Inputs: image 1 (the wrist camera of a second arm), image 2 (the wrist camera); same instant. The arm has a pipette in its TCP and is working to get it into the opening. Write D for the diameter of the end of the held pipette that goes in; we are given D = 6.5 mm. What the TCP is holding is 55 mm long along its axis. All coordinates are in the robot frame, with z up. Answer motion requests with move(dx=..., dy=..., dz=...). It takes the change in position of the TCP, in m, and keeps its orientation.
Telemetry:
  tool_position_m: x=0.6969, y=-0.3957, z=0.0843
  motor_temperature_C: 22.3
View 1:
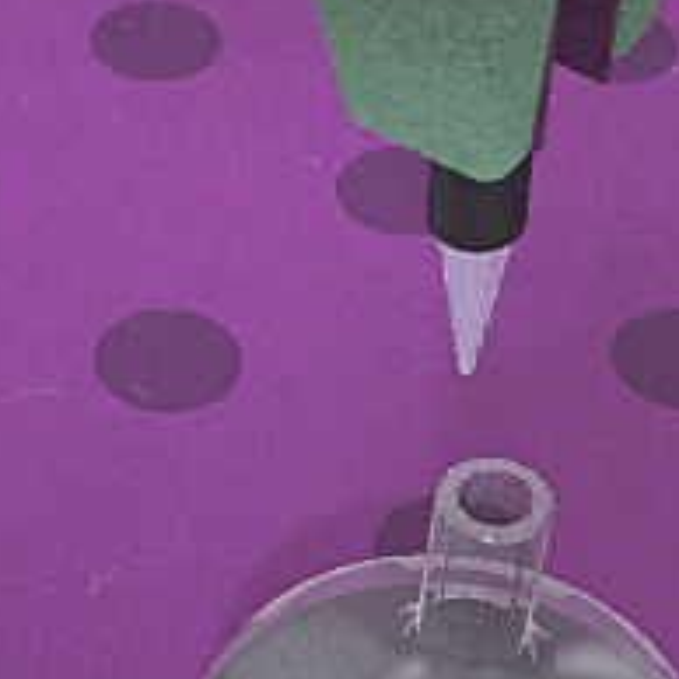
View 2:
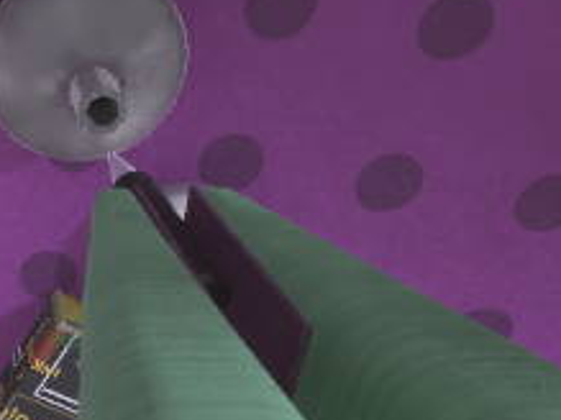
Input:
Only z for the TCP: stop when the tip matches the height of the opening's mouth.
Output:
move(dx=0.0000, dy=0.0000, dz=-0.0135)
